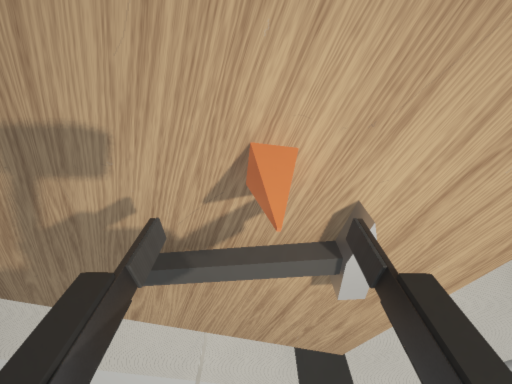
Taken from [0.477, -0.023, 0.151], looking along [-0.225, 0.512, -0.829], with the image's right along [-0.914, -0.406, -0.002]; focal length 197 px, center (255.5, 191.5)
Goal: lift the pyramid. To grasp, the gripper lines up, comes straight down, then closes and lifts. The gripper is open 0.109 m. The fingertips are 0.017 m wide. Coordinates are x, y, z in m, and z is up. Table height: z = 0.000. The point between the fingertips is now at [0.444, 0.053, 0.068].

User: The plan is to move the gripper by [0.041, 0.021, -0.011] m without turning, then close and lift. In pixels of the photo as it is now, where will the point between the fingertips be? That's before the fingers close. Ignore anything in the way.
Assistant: [184, 218]

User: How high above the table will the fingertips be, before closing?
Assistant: 0.057 m

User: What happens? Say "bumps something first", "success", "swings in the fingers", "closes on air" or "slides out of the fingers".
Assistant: bumps something first

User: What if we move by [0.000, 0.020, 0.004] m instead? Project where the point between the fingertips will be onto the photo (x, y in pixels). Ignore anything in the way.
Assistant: [242, 254]

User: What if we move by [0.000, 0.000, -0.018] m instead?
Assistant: [256, 208]
